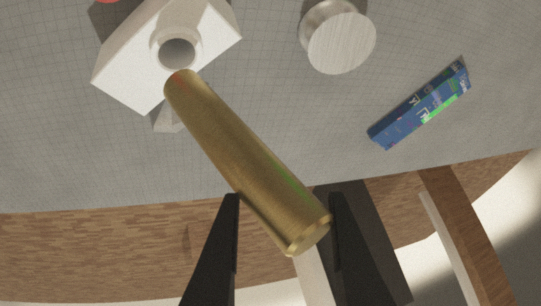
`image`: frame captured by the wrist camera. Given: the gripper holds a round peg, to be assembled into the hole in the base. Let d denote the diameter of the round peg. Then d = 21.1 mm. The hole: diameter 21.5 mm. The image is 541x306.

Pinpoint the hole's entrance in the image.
(176, 55)

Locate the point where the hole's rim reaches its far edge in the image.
(177, 70)

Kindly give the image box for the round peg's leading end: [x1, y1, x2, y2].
[164, 70, 195, 99]

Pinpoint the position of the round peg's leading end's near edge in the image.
(179, 70)

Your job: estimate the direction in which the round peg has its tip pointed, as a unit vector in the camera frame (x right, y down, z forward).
[-0.60, -0.63, 0.50]

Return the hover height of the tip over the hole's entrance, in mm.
19.3

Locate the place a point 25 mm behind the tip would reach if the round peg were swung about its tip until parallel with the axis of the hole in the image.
(182, 119)

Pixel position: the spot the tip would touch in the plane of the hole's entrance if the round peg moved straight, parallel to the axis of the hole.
(179, 64)

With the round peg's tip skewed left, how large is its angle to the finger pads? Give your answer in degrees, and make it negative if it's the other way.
36.6

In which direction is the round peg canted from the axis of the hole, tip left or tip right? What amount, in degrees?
21.7 deg left

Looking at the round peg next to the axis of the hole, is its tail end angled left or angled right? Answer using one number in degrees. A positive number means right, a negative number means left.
21.7

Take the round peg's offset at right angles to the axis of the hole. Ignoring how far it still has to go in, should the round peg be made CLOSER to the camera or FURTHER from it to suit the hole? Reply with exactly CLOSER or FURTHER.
CLOSER

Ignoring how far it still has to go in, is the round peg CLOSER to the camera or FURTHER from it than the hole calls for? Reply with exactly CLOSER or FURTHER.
FURTHER

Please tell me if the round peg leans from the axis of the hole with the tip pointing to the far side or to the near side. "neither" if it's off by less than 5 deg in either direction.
far side

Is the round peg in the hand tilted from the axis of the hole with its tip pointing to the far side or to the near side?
far side
